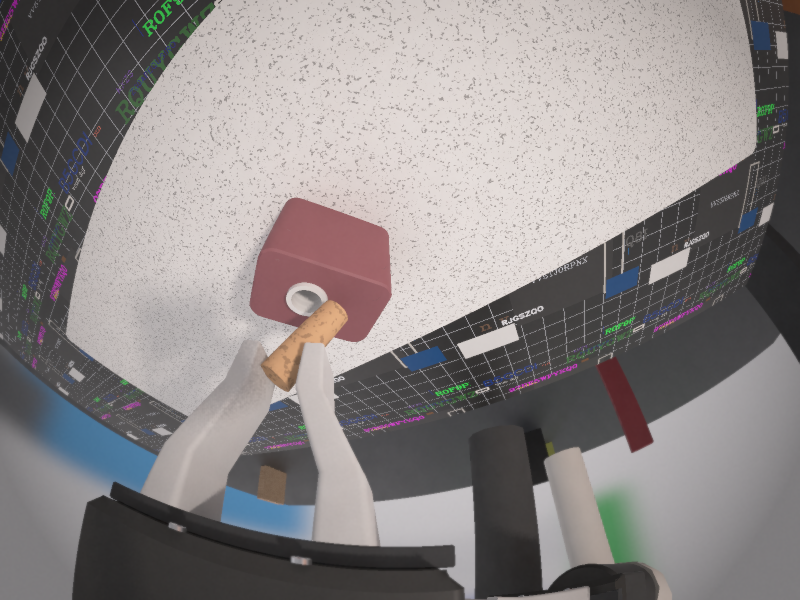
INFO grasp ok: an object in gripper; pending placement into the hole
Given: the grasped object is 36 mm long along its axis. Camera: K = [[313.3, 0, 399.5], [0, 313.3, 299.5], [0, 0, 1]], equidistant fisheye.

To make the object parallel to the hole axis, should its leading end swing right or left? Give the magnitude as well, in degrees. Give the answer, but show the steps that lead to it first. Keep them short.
Leading end at (335, 311)
30 mm back along its center line: (285, 366)
If it were straight, that would be at (328, 378)
The difference has a component of 45.1 px left
At about 2.98 px/mm, that's 45.1 / 2.98 = 15.1 mm
Its back end leans asin(15.1 / 30) = 30° that way, so its leading end points right
So: Left, 30 degrees

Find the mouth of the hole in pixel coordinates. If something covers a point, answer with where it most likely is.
(306, 301)

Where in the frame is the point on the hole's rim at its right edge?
(321, 304)

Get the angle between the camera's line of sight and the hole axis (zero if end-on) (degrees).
46 degrees

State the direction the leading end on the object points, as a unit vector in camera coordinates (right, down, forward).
[0.48, -0.61, 0.63]

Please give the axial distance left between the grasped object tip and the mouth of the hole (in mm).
4.5 mm

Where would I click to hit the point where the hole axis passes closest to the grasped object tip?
(304, 309)

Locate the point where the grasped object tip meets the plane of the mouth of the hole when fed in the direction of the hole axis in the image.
(336, 303)
